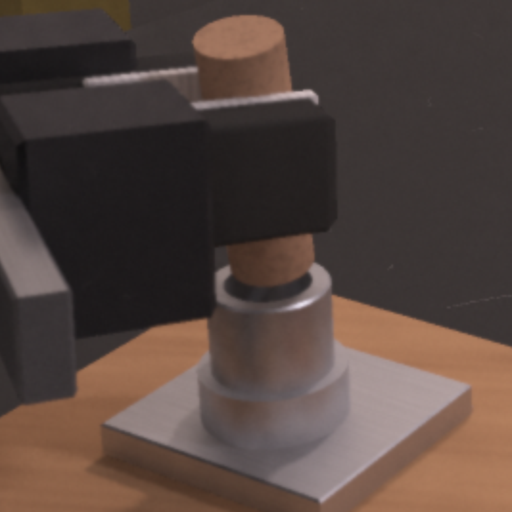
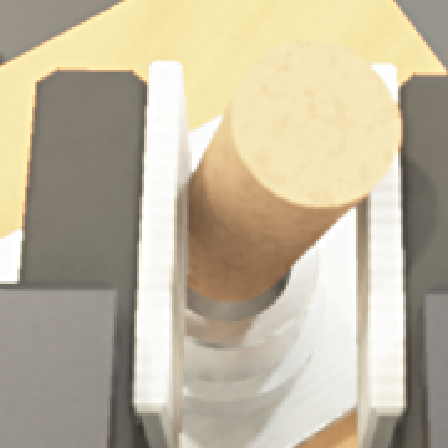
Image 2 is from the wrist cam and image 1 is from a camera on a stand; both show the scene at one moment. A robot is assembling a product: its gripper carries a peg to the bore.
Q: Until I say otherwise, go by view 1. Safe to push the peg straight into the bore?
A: Not yet. Tilt the peg's rear end 4° right and 9° farther from the camera, pivoting on its leading end. Shift the peg 0.0008 m left. Then slide it straight in.
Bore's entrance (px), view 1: (268, 282)
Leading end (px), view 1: (272, 261)
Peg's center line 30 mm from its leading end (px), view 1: (246, 86)
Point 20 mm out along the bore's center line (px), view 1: (260, 157)
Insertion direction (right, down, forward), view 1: [-0.01, 0.94, 0.35]
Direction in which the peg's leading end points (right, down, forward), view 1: [0.03, 0.86, 0.50]
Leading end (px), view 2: (228, 239)
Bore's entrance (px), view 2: (227, 258)
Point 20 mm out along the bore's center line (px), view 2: (235, 183)
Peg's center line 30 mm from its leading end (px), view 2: (293, 153)
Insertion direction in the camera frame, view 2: [-0.08, 0.37, 0.92]
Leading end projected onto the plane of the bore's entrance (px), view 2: (227, 249)
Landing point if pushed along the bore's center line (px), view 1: (273, 281)
